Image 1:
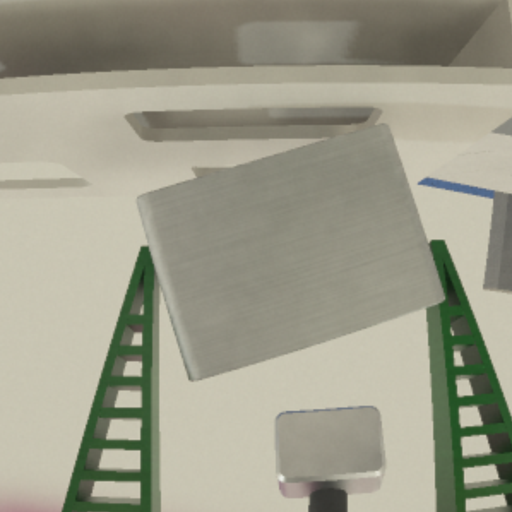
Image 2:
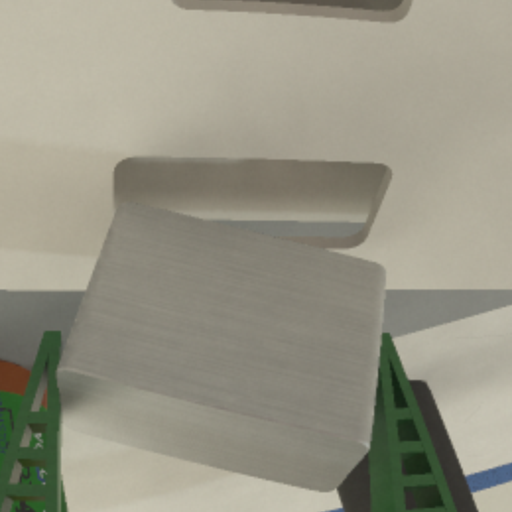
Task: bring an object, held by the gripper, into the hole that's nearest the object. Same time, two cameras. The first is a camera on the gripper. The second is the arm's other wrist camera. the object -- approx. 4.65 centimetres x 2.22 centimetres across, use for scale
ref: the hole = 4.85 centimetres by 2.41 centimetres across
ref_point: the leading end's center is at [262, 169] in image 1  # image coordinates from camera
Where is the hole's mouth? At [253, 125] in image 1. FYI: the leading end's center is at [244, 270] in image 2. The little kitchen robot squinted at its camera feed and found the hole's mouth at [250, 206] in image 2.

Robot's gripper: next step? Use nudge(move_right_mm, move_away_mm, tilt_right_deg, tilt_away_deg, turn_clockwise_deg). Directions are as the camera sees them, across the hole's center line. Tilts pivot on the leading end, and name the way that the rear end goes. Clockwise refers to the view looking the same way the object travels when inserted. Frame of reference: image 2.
nudge(2.6, -5.1, 15, 4, -1)
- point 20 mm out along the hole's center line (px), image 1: [255, 226]
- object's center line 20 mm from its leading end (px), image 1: [294, 272]
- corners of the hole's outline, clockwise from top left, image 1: [120, 112], [386, 107], [365, 137], [143, 142]
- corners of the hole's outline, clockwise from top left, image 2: [113, 156], [397, 164], [362, 249], [113, 247]
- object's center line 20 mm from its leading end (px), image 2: [221, 367]
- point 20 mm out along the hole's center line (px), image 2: [263, 300]
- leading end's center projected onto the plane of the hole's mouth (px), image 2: [238, 226]
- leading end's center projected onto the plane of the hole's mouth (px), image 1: [261, 117]
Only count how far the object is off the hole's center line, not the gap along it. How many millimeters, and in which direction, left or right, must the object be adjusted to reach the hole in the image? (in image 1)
1.4 mm, left
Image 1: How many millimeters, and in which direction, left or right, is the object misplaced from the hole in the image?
1.4 mm, right
